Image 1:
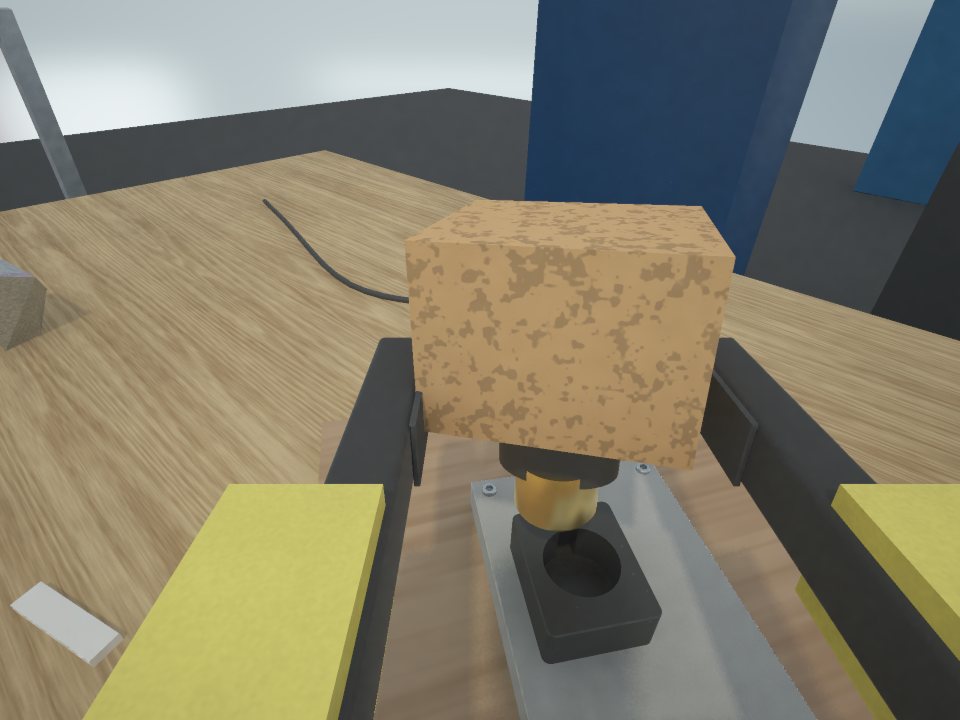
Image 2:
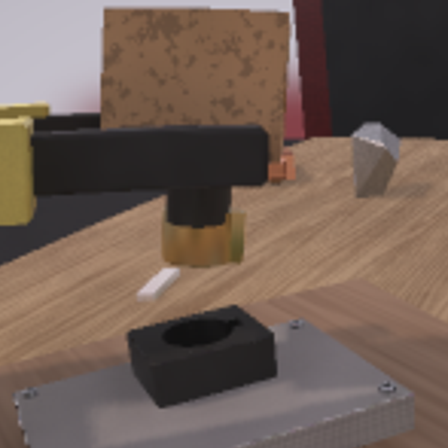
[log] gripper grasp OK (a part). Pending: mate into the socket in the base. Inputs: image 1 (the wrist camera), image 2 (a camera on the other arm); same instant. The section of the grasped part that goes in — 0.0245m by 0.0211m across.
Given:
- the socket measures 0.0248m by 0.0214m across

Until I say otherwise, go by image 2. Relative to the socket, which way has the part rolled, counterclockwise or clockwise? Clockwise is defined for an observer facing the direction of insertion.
Clockwise
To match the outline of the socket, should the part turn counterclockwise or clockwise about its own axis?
Counterclockwise
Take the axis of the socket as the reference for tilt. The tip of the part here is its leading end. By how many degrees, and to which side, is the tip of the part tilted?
9° to the left
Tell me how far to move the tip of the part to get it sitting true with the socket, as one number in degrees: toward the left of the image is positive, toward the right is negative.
-9°
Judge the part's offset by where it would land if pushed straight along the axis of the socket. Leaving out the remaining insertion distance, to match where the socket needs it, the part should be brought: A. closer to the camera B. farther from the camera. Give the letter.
A
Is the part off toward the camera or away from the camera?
away from the camera
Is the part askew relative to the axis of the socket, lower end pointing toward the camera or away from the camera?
Toward
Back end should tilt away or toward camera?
toward
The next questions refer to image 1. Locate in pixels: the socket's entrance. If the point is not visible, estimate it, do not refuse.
x=581, y=560
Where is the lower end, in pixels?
x=554, y=503
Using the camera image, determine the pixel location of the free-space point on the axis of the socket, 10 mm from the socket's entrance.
x=586, y=537
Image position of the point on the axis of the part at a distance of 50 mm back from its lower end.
x=566, y=323
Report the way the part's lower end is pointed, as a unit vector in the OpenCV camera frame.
[0.01, 0.90, 0.43]
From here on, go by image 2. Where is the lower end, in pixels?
x=196, y=259
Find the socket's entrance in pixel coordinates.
x=197, y=332
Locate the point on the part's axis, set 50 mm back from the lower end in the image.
x=203, y=91
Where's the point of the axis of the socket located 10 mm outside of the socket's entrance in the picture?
x=193, y=300
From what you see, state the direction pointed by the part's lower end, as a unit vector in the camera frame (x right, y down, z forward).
[-0.05, 0.92, 0.39]
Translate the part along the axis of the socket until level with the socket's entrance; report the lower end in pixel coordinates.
x=204, y=320
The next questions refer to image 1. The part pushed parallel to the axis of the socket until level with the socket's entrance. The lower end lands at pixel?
x=547, y=549
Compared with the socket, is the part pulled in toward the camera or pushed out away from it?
Pushed out
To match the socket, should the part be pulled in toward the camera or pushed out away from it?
Pulled in
